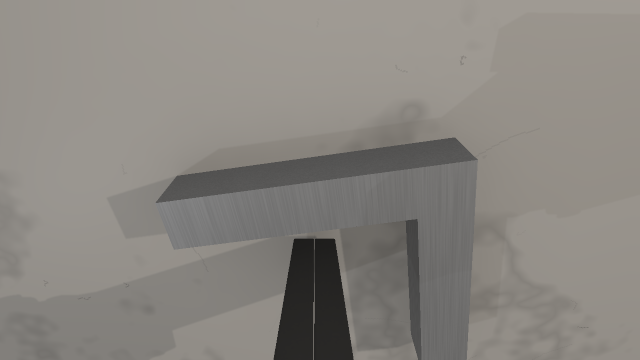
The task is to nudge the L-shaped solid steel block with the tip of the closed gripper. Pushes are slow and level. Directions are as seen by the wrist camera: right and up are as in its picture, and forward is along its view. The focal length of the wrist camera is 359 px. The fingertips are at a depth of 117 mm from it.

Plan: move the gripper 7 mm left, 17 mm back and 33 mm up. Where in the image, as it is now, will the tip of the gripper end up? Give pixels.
[288, 158]

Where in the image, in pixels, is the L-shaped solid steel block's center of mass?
[373, 235]

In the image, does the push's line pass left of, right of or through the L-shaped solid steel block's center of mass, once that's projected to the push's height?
Left of it

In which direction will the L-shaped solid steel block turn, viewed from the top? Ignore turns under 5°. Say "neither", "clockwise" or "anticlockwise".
clockwise
